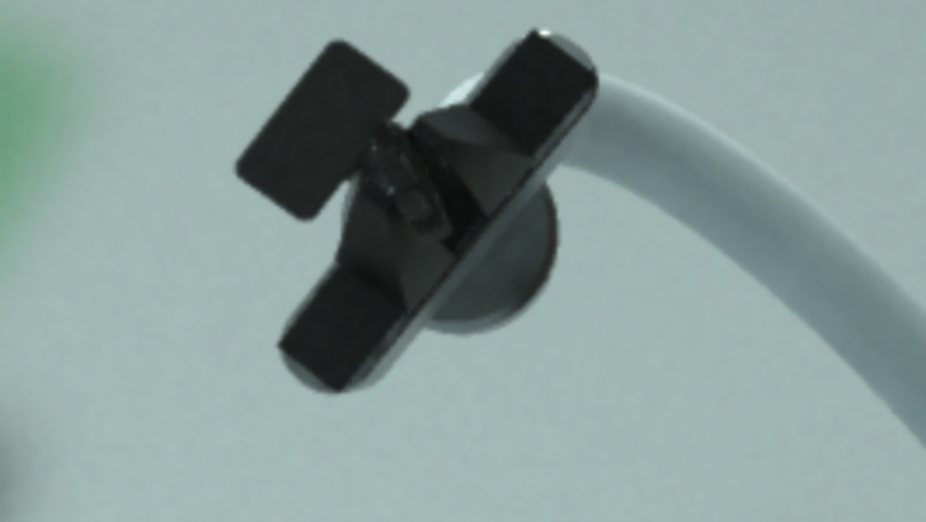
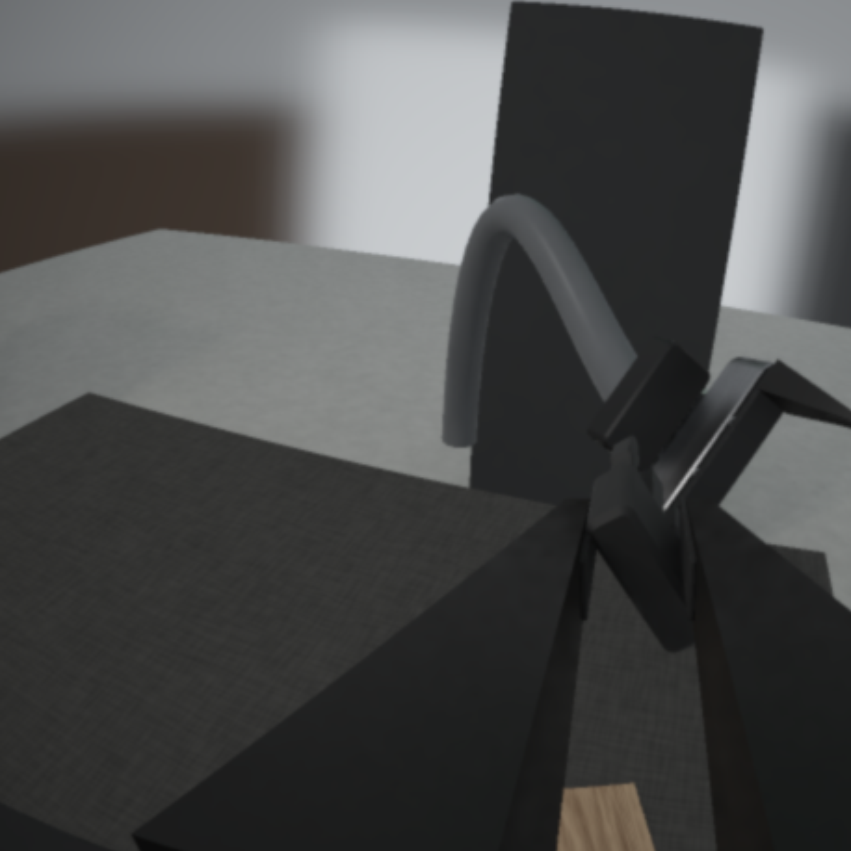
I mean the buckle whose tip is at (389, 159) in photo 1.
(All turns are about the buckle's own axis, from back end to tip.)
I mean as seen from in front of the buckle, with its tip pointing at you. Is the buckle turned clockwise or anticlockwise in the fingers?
Clockwise
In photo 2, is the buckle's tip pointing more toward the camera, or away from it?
Away
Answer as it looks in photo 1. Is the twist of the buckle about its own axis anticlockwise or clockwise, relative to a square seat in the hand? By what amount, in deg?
30° clockwise
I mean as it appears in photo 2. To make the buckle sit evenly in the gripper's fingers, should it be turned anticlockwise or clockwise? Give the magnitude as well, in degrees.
30° clockwise
